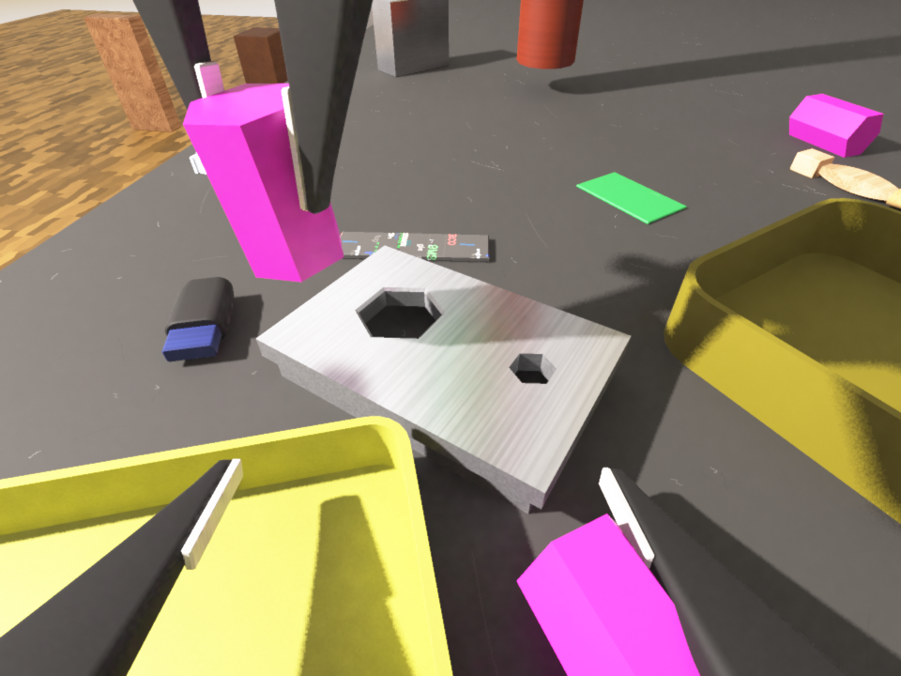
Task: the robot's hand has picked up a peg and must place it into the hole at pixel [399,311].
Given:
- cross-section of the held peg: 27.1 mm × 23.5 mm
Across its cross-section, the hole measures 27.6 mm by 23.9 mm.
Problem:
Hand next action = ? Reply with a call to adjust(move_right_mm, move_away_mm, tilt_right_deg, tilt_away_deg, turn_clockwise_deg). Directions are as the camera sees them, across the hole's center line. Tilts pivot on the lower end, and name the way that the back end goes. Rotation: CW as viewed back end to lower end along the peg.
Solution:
adjust(26.2, 1.8, 5, 1, -12)
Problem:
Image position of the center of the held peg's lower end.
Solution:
[299, 253]
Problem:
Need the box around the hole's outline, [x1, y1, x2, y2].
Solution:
[359, 288, 439, 336]
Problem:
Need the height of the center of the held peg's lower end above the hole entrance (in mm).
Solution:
27.7 mm
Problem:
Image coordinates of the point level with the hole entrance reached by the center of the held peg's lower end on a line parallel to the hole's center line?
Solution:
[318, 328]
